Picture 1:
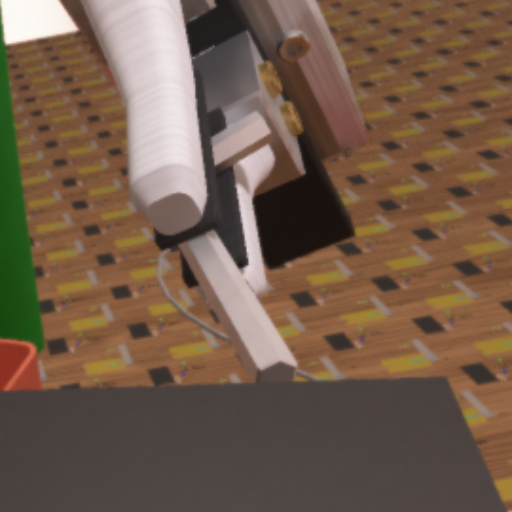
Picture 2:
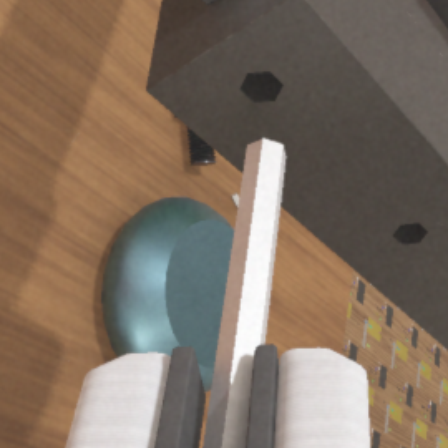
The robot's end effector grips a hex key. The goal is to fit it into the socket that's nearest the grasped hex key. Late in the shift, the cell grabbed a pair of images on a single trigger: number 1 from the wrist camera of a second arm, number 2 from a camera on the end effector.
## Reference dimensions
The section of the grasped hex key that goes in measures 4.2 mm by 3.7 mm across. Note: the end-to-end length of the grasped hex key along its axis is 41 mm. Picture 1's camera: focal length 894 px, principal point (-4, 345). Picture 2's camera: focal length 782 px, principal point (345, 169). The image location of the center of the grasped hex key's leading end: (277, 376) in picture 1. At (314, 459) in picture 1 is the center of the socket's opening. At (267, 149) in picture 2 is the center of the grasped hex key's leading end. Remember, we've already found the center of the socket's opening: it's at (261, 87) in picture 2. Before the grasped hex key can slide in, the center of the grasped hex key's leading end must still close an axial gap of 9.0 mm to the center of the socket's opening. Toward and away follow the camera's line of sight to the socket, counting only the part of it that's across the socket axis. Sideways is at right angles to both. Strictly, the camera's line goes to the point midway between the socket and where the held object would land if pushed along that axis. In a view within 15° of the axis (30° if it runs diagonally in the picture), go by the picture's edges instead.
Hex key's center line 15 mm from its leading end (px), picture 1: (225, 287)
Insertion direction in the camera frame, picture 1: [0.02, 0.75, -0.66]
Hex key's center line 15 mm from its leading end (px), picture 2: (249, 282)
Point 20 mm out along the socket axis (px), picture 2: (259, 224)
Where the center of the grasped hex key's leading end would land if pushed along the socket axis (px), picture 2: (267, 93)
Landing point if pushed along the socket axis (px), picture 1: (301, 459)
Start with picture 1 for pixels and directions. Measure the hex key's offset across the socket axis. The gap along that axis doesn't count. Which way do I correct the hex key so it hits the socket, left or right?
right
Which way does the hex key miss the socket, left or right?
left
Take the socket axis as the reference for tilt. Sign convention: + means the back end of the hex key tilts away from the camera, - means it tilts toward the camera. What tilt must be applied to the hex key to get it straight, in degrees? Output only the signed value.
-9
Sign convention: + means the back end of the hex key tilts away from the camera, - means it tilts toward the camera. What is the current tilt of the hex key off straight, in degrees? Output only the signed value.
+9
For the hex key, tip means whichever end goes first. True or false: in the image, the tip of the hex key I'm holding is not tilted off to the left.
True
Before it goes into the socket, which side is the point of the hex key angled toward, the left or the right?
It's angled toward the right.
